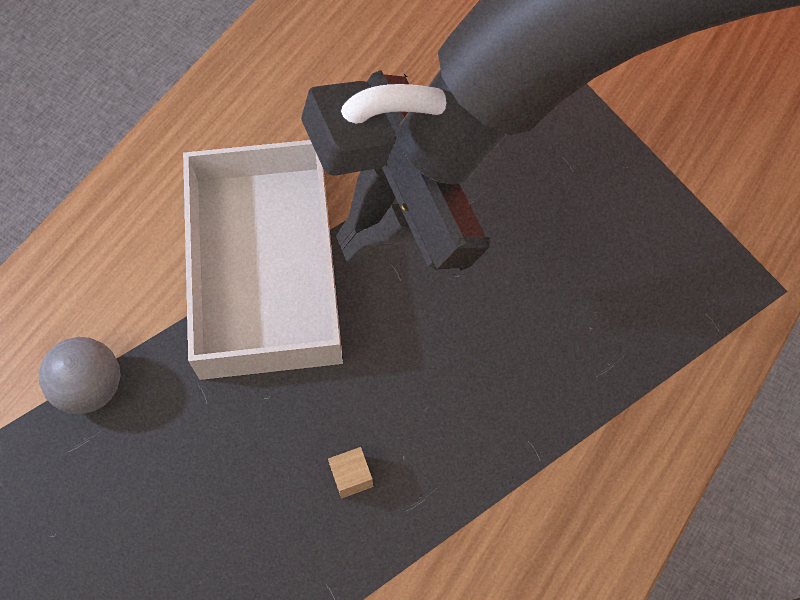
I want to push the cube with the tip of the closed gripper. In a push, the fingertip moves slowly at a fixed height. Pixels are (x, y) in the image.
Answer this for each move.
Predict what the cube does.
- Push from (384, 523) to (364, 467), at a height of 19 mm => It slides, and turns counterclockwise by about 35° (seen from above).
